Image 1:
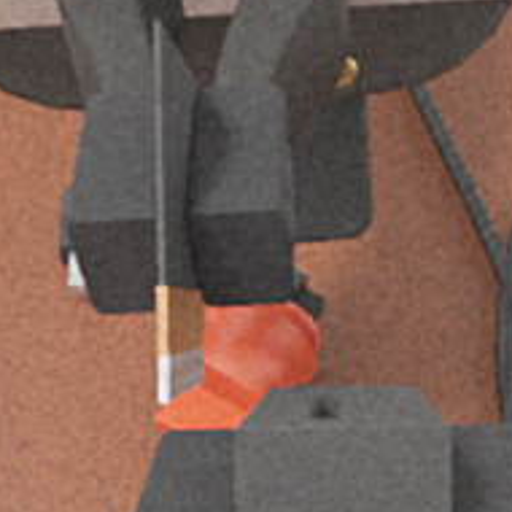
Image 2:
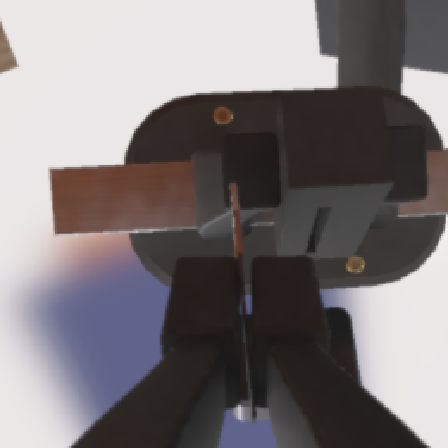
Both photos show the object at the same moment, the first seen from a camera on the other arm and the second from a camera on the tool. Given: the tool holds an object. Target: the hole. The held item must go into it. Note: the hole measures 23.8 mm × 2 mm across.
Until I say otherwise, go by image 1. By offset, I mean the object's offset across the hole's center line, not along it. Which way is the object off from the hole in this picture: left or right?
left
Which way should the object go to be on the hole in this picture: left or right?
right
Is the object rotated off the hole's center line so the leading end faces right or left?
Left
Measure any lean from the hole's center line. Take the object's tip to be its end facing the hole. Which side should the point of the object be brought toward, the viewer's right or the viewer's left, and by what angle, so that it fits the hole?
The viewer's right, 2°
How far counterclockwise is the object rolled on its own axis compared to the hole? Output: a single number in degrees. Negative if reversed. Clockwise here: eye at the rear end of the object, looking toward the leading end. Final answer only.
0
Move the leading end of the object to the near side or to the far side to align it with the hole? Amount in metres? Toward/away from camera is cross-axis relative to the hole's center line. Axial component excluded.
Near side, 0.0136 m
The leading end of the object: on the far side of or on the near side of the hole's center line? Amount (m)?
Far side, 0.0136 m
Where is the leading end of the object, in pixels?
(184, 392)
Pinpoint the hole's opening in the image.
(326, 403)
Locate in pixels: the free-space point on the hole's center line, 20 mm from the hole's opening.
(322, 164)
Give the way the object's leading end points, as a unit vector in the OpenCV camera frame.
[-0.01, 0.98, 0.17]
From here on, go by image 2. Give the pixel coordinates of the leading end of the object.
(234, 212)
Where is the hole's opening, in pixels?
(317, 233)
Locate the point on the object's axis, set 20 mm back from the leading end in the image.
(246, 340)
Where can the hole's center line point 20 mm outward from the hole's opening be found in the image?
(329, 346)
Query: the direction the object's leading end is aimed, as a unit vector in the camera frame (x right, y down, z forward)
[-0.10, -0.96, 0.27]
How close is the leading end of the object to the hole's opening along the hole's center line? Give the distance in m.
0.0002 m
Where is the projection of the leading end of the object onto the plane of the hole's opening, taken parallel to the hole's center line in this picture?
(234, 211)
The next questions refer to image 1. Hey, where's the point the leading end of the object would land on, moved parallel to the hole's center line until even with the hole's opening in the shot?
(184, 393)
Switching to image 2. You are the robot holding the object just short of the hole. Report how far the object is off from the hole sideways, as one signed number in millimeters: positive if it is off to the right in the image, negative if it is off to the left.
-13.3 mm
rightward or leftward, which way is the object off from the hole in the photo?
leftward
